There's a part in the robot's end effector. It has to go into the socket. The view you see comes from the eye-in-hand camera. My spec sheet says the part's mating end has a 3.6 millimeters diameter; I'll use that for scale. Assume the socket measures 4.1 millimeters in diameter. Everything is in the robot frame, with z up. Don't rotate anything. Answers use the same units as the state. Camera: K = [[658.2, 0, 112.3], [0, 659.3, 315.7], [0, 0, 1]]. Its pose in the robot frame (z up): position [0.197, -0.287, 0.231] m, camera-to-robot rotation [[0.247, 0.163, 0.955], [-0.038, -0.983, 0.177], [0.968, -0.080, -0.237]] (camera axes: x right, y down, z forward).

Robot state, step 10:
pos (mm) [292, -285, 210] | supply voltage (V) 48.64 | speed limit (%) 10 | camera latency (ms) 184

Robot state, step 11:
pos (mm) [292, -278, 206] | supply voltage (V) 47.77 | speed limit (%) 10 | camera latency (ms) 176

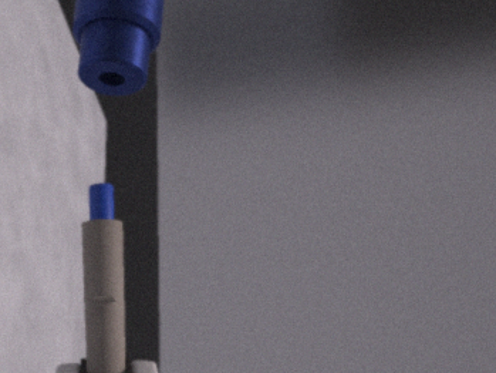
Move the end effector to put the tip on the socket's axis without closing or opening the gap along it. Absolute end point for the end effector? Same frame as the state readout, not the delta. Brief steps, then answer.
Now at [292, -278, 206]
Move by [2, 0, -1]
x: 292 + 2 = 294
y: -278 + 0 = -278
z: 206 - 1 = 205
Answer: [294, -278, 205]

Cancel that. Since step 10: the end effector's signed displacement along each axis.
[0, 7, -4]

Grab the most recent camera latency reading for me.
176 ms
